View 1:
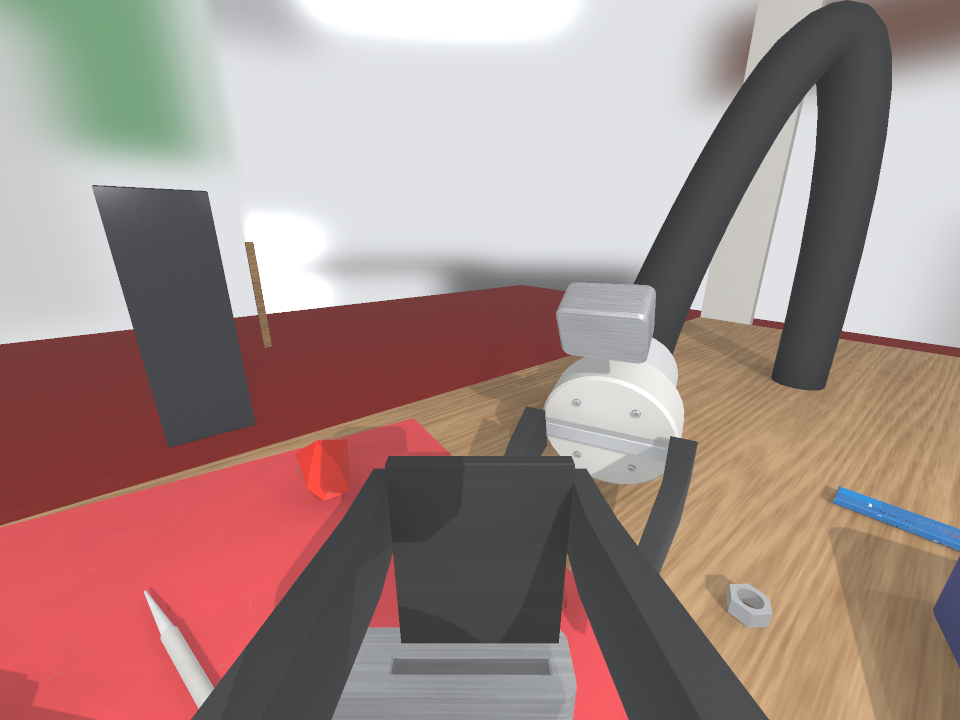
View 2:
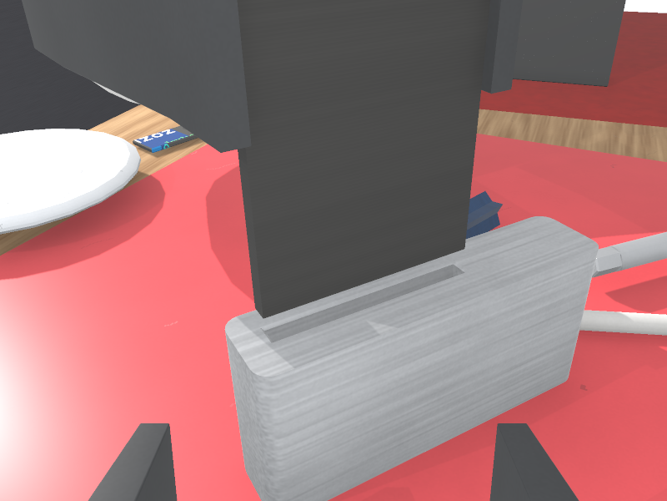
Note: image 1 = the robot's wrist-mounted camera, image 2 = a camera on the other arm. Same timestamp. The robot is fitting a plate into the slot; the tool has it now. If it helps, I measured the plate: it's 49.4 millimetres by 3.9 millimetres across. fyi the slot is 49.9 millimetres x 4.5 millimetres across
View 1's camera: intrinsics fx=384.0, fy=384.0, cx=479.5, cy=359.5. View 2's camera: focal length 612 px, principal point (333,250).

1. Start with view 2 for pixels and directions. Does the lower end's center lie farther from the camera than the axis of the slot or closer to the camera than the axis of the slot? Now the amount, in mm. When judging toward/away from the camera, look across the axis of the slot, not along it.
closer, 4.0 mm

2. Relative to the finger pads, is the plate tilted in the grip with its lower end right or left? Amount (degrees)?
0°
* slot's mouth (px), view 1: (470,664)
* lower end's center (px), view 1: (479,637)
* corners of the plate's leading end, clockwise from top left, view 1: (403,631), (556,631), (558,644), (401,644)
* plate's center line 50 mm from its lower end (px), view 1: (480,507)
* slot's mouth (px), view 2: (371,297)
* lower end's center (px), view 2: (366,277)
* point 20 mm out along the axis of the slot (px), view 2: (372,218)
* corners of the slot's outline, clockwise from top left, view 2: (264,328), (453,261), (465,270), (273,340)
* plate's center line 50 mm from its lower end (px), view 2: (368,29)
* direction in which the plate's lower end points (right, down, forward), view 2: [0.02, 0.86, 0.52]
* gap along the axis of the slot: 8.1 mm
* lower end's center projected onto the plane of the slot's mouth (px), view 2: (366,308)
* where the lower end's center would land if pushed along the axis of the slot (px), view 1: (479,655)

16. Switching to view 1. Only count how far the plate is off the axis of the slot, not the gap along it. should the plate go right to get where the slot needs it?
no

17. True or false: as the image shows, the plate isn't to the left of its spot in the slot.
True
